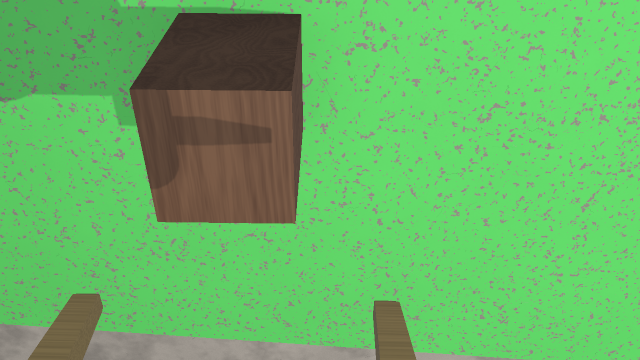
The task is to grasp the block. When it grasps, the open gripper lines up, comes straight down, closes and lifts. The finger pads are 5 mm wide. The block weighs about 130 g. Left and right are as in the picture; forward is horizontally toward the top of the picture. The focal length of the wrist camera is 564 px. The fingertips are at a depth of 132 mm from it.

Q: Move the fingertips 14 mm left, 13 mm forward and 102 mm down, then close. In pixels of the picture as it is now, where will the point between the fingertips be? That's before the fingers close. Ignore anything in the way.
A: [232, 67]

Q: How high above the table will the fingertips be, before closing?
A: 45 mm

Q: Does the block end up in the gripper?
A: Yes.
